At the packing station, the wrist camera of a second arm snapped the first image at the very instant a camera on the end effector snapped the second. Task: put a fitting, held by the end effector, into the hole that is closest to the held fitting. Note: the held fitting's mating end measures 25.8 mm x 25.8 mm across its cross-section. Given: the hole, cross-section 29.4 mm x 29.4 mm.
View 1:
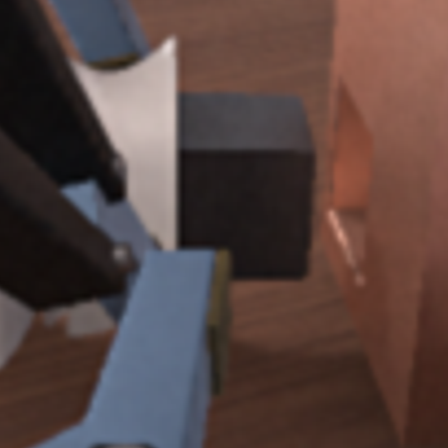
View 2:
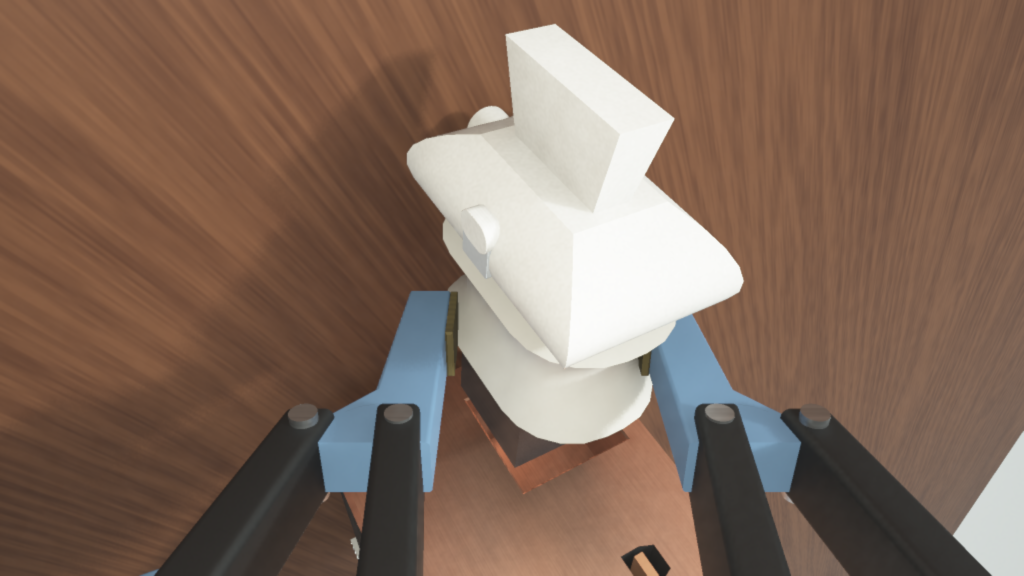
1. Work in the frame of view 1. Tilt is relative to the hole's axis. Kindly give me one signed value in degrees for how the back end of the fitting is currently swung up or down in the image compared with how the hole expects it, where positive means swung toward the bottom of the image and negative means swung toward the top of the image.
-2°
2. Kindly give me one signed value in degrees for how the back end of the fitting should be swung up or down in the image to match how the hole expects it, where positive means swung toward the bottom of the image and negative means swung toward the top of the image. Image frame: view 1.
+2°
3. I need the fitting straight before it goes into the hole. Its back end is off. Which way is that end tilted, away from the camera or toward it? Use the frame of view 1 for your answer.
Away from the camera.
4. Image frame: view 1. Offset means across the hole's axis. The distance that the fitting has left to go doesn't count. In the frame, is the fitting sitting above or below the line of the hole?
Below
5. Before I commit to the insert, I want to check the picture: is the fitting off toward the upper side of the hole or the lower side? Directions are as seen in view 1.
It's off toward the lower side in the picture.
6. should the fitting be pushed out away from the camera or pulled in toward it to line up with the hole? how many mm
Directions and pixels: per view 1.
pushed out away from the camera, 4.2 mm
